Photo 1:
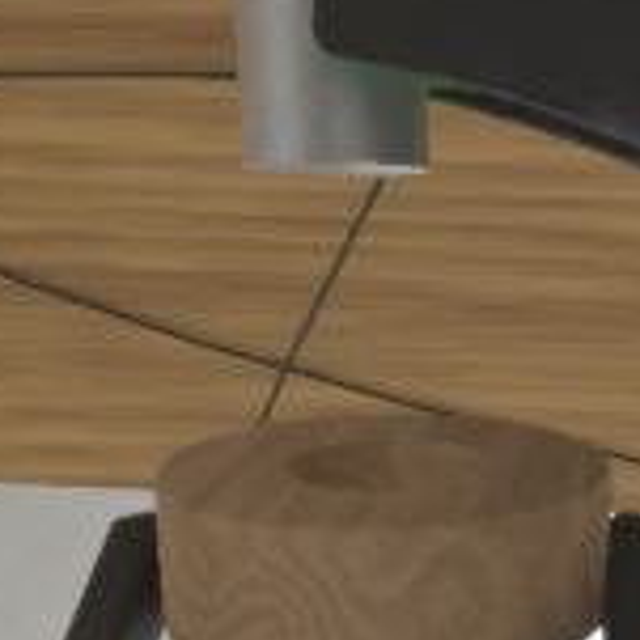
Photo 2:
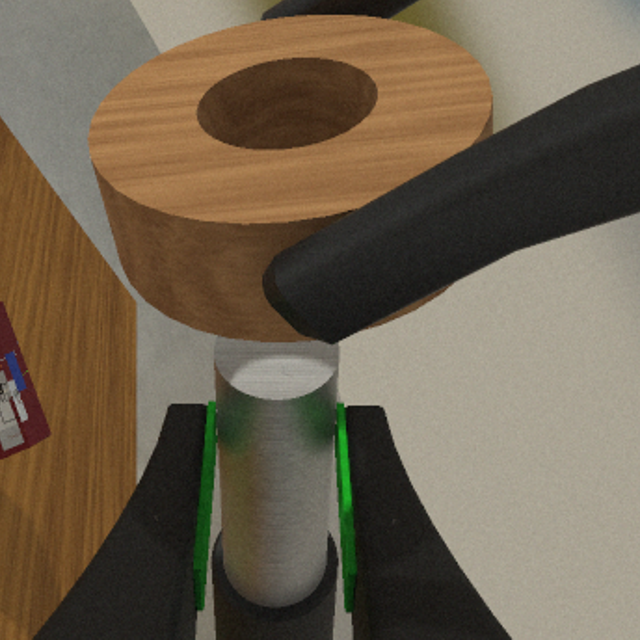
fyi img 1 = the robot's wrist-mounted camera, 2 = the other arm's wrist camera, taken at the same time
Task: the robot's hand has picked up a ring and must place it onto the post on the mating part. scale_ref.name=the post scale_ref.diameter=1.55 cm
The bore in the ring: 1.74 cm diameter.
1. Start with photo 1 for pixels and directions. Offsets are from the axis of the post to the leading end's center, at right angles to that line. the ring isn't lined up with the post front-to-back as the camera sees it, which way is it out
forward, toward the camera

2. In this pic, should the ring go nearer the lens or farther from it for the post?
Farther

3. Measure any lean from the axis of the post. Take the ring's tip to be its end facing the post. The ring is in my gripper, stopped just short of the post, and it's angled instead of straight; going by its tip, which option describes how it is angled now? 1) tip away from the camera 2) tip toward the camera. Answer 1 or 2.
2

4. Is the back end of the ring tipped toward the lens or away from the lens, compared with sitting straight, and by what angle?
Away from the lens, 7.9°

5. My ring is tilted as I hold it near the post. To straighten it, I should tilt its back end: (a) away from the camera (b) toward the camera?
b

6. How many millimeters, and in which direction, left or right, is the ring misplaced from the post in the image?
3 mm, right

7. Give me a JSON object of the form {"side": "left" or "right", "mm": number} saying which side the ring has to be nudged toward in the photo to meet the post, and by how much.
{"side": "left", "mm": 3}
